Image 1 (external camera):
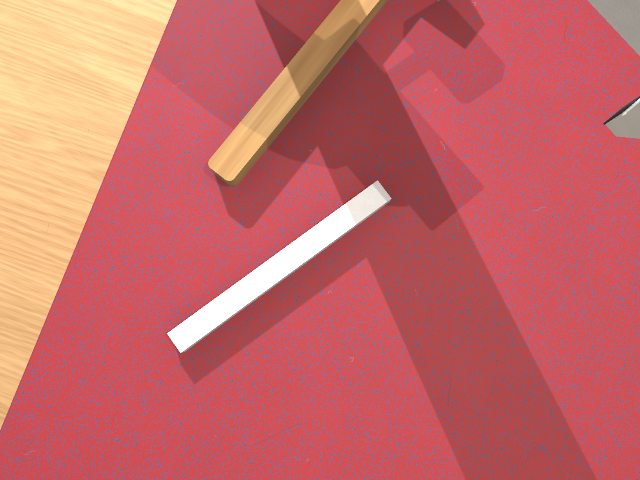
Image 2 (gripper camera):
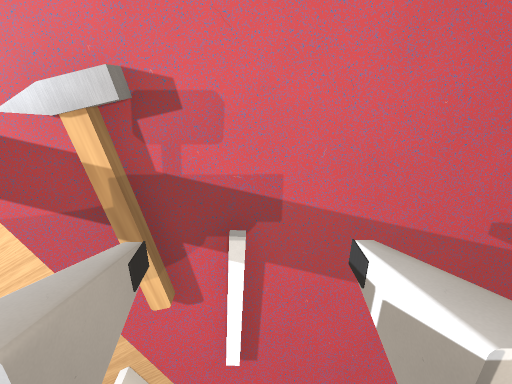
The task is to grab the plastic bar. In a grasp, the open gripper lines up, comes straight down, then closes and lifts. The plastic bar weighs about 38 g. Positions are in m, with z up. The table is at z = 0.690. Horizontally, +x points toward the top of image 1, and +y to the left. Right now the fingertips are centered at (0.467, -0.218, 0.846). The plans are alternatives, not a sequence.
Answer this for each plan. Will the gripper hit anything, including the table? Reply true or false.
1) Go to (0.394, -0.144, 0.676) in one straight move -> true
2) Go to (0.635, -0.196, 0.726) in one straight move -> false
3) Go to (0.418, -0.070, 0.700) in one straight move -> true
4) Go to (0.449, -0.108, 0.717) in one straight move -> false
